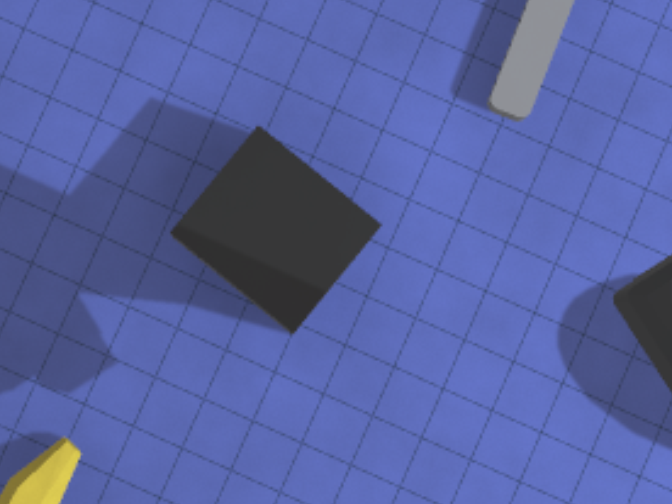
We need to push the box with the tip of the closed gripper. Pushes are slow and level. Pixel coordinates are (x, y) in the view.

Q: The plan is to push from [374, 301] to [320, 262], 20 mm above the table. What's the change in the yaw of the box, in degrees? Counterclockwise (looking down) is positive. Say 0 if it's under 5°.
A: 0
